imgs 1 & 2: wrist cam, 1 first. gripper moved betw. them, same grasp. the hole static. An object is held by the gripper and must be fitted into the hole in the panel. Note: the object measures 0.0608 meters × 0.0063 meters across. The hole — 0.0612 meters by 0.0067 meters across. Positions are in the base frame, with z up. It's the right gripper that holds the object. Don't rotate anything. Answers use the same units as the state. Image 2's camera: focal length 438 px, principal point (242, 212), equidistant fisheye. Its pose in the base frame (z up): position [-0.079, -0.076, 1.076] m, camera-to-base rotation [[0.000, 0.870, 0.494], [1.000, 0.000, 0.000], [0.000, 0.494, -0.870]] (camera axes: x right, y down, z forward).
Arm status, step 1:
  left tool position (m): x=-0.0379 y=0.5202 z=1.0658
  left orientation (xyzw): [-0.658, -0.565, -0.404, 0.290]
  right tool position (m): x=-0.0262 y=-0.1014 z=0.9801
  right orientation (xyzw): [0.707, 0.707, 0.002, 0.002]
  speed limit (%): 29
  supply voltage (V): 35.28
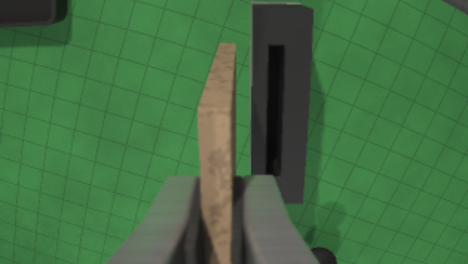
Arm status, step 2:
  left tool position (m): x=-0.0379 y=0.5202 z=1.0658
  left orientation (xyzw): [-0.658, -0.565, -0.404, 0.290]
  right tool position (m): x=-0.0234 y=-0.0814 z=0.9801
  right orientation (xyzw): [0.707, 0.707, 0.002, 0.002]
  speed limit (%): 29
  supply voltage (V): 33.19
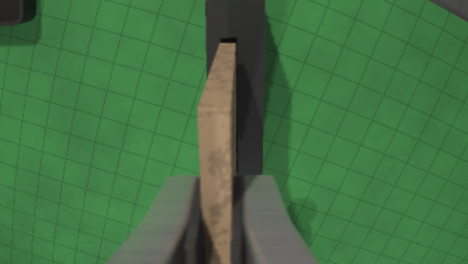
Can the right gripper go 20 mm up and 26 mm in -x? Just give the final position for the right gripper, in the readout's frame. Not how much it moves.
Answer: x=-0.0494 y=-0.0814 z=1.0001
